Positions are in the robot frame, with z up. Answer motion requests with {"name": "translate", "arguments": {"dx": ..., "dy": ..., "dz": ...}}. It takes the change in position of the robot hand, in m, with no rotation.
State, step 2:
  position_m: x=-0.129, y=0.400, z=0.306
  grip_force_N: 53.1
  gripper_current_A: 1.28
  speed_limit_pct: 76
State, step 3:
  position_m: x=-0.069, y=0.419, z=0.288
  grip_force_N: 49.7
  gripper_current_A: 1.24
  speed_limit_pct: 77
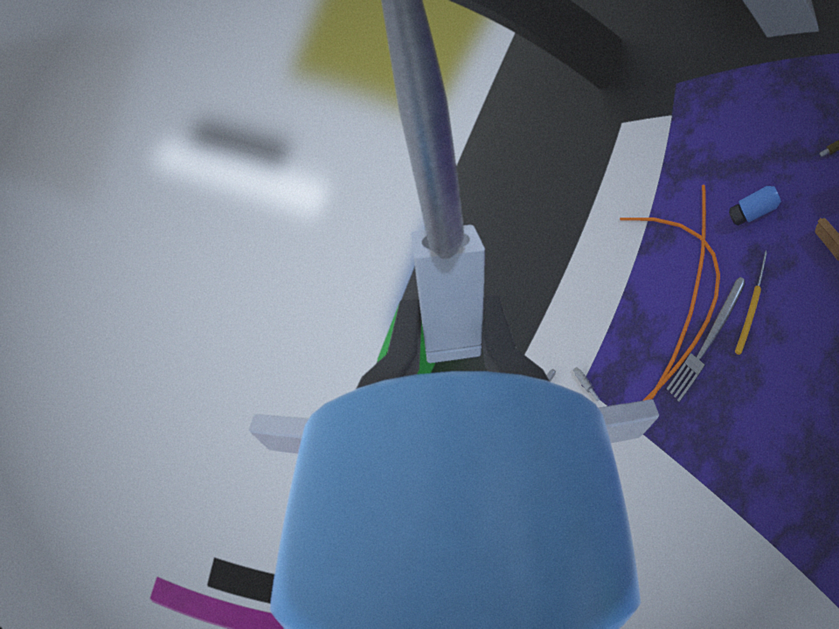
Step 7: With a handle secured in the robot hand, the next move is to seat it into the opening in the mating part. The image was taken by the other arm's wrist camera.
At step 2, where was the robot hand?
x=-0.129, y=0.400, z=0.306
